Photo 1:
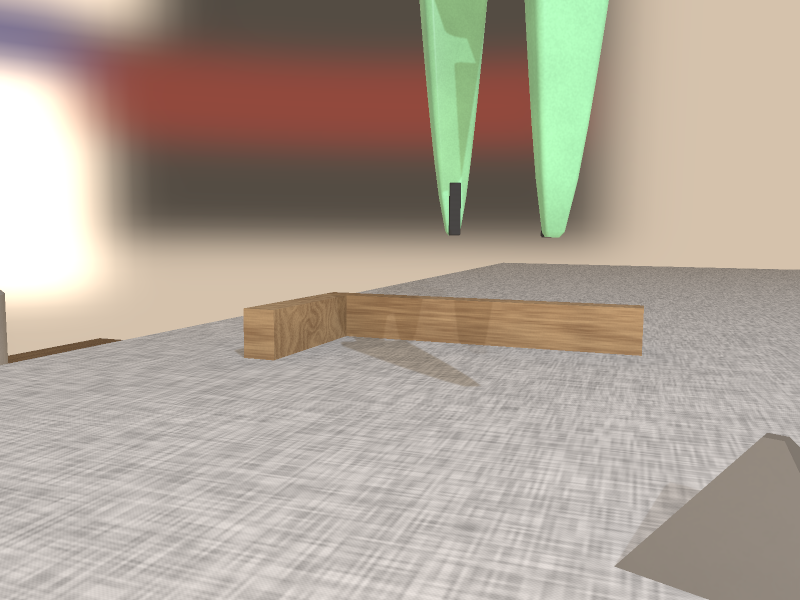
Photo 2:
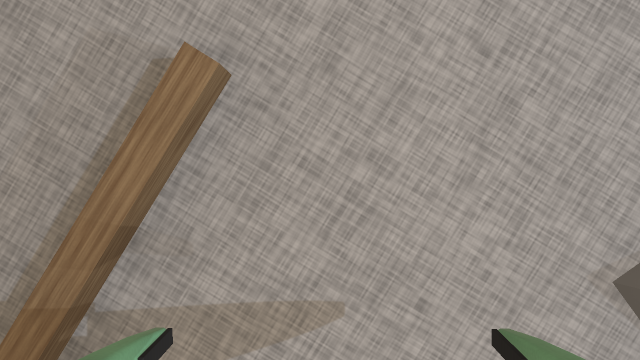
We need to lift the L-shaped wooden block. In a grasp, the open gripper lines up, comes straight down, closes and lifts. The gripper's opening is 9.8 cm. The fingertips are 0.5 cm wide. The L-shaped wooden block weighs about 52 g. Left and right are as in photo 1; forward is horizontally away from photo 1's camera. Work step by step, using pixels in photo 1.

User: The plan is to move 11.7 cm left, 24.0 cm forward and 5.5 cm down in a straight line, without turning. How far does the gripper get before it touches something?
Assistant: Path of the gripper's tip: (492, 236) to (288, 307)
Height above the table: 5.6 cm to 0.1 cm
After 17.5 cm, a finger hits the L-shaped wooden block at (340, 296).
Answer: About 17.5 cm
